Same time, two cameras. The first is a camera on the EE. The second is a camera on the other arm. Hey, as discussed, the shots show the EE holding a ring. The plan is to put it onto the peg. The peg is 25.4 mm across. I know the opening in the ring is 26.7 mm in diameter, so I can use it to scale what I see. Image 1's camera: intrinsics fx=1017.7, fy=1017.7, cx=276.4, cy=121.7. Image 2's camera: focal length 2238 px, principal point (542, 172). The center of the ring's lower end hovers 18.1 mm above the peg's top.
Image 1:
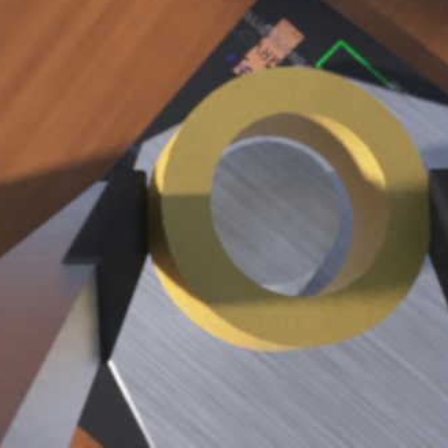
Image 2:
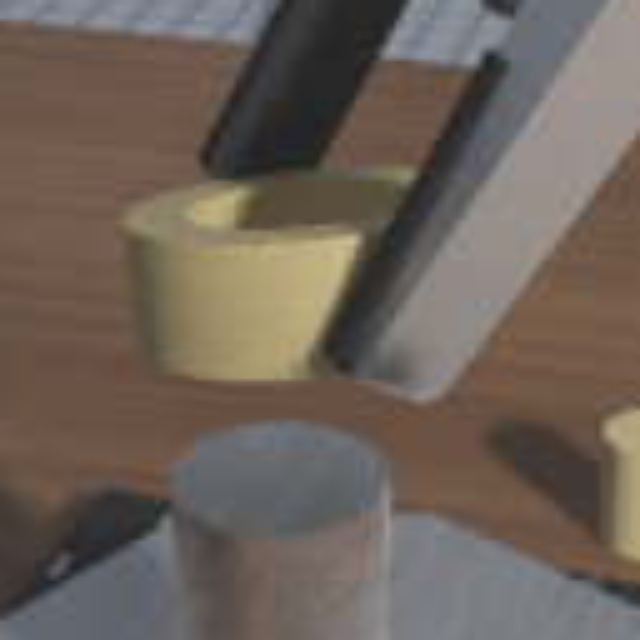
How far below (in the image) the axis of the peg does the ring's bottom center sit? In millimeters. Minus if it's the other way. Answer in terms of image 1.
+4.2

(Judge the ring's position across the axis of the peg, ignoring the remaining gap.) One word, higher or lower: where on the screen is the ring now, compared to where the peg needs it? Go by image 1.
lower

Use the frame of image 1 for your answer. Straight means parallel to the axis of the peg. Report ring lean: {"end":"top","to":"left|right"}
{"end":"top","to":"right"}

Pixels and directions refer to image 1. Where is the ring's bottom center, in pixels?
(272, 219)

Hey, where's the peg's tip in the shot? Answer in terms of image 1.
(267, 212)

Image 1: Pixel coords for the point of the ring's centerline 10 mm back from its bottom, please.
(291, 208)

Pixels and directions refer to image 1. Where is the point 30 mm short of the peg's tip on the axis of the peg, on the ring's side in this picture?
(274, 177)

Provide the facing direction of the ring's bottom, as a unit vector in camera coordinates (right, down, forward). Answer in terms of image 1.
[-0.28, 0.25, 0.93]

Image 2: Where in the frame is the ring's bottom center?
(314, 331)

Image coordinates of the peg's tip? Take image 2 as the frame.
(280, 476)

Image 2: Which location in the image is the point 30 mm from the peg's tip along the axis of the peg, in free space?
(278, 243)

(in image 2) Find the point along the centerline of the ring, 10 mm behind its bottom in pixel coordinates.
(306, 246)

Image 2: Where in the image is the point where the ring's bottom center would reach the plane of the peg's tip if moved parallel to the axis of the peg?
(314, 469)

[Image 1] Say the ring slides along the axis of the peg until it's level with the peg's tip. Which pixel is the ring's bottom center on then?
(268, 236)
